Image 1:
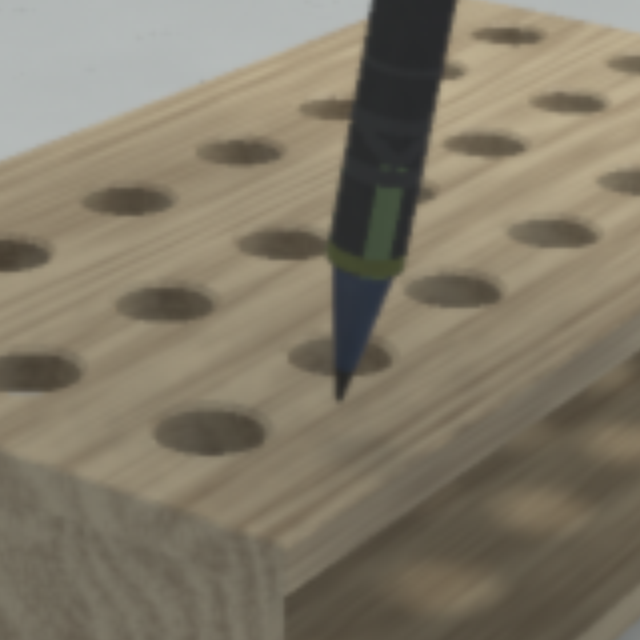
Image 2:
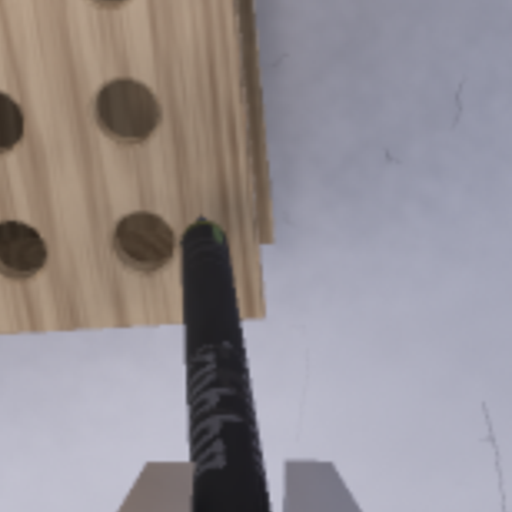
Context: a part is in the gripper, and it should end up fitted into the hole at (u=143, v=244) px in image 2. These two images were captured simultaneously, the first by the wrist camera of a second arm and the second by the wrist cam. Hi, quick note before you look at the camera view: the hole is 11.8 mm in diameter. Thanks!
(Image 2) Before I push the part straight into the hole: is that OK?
Not yet. Tilt the part's back end 6° left and 6° away from the camera, pivoting on its leading end. Move the part 8.5 mm left and 10.3 mm away from the camera. Then guide it straight in.
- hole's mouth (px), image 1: [210, 427]
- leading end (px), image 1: [338, 399]
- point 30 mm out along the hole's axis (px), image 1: [212, 152]
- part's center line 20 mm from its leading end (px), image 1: [372, 221]
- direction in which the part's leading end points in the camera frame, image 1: [-0.18, 0.86, 0.47]
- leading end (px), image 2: [201, 217]
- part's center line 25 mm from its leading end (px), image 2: [205, 260]
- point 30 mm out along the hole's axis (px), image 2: [117, 309]
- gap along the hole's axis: 4.4 mm
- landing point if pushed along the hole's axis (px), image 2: [203, 209]
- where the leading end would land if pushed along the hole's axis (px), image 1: [337, 438]
